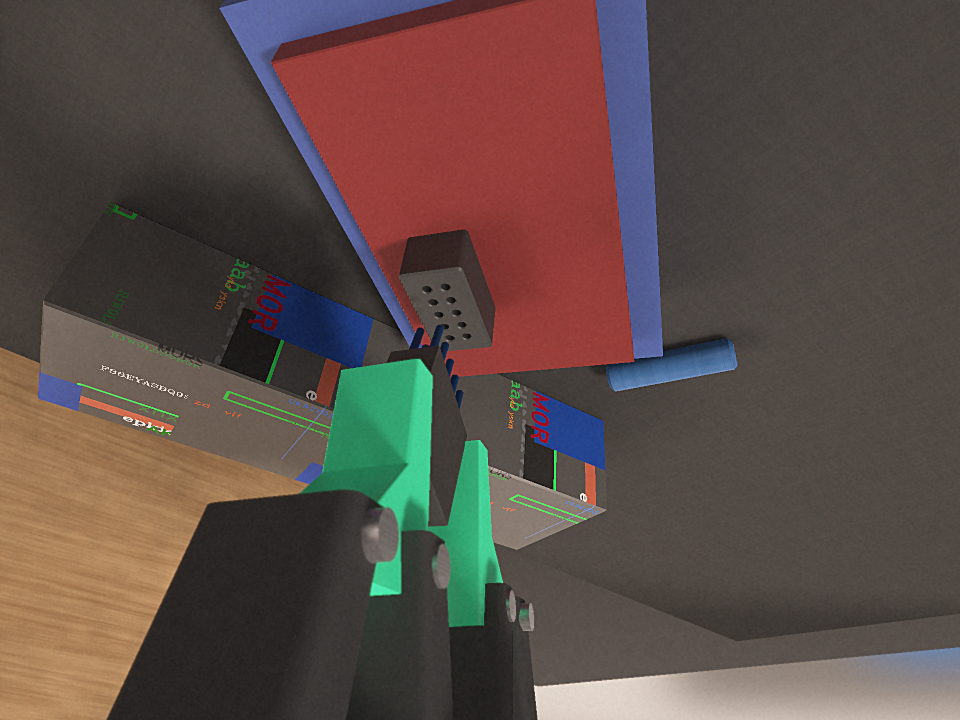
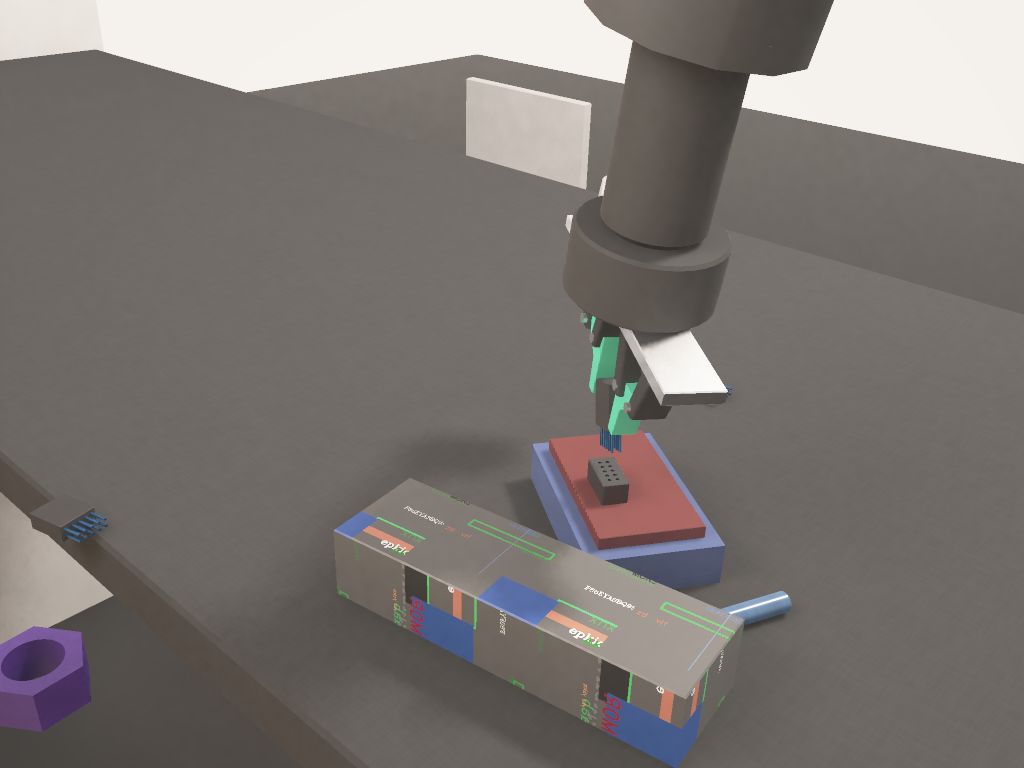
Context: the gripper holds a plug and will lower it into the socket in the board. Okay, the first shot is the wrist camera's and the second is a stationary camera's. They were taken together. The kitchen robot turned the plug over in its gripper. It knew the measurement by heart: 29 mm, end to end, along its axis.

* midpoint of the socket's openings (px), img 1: x=447, y=314
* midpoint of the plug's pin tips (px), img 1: x=440, y=362
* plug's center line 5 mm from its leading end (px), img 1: x=435, y=379
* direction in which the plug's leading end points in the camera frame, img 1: [0.13, -0.57, 0.81]
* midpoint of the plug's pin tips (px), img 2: x=610, y=448
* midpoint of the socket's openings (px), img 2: x=608, y=470
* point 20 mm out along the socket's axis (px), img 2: x=611, y=430
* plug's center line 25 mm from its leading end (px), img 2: x=611, y=391
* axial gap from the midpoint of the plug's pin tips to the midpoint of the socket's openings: 11.2 mm
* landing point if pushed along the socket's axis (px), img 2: x=608, y=470
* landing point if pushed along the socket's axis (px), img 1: x=448, y=314

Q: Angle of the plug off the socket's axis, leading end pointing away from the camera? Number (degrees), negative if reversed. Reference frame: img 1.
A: 18

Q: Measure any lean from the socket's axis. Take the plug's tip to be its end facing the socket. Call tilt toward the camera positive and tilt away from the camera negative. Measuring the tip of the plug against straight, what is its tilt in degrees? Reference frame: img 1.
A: -18°

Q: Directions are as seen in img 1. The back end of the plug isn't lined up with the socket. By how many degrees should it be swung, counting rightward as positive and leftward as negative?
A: +5°

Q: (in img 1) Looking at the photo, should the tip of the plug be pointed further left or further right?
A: It should be pointed further left.
